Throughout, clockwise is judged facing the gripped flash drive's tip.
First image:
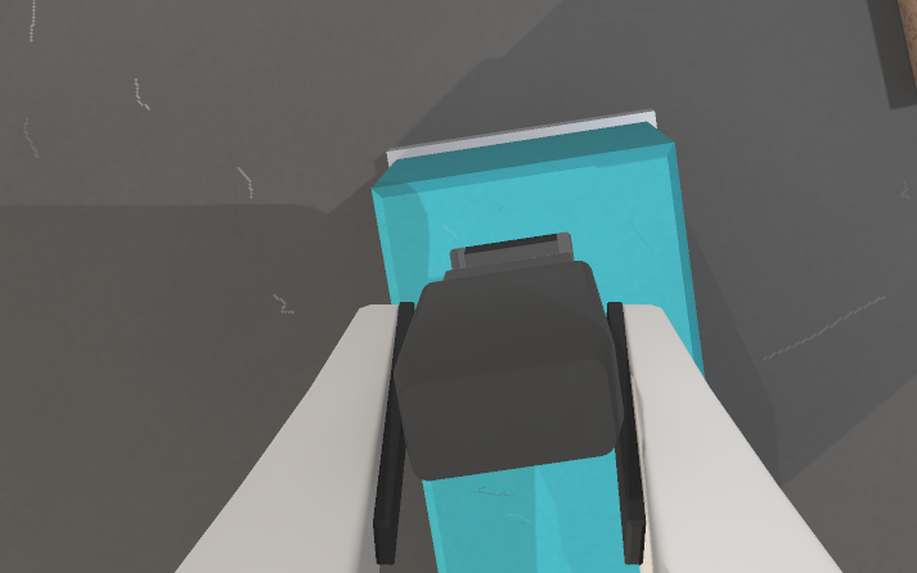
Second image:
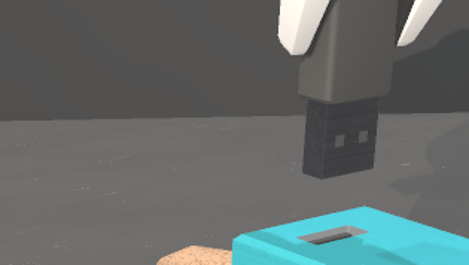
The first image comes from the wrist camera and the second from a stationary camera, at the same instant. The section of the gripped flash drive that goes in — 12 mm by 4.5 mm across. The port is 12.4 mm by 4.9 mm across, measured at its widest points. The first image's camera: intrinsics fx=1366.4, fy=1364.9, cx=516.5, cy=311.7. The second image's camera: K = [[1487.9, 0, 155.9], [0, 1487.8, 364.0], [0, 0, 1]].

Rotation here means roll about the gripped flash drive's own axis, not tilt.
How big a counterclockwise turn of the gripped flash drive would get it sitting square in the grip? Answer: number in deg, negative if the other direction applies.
9
